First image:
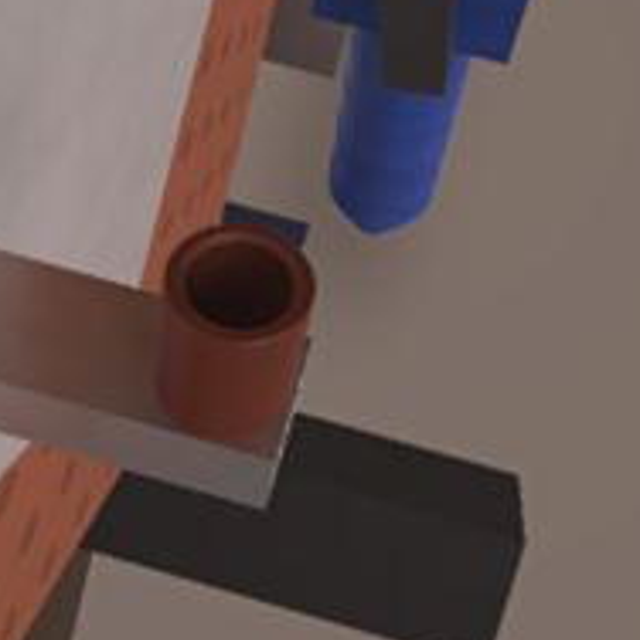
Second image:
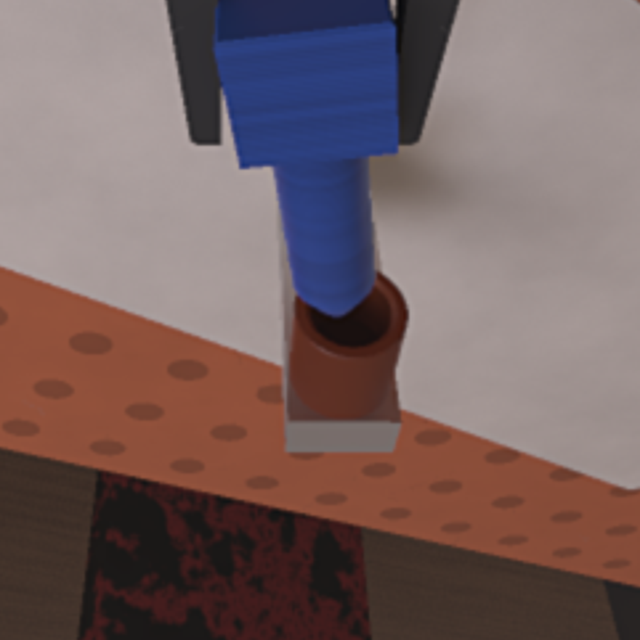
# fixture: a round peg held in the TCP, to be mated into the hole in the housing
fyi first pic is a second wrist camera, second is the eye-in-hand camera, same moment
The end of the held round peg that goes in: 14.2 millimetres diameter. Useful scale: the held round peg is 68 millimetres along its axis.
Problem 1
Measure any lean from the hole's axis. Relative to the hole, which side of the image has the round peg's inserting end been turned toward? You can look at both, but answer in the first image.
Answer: Right
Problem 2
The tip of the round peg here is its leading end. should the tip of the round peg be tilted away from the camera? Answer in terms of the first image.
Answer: no
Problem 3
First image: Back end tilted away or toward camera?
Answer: toward
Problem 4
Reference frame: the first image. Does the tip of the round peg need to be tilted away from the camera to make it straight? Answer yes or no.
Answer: no
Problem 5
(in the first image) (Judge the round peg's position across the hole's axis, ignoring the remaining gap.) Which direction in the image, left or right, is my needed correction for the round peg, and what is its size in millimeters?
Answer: Left, 17.5 mm
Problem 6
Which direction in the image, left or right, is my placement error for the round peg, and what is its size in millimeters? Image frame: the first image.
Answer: Right, 17.5 mm
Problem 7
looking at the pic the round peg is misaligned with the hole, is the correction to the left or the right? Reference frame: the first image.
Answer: to the left
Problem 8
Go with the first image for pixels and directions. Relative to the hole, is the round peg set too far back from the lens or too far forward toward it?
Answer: Too far forward toward the lens, 8.3 mm.
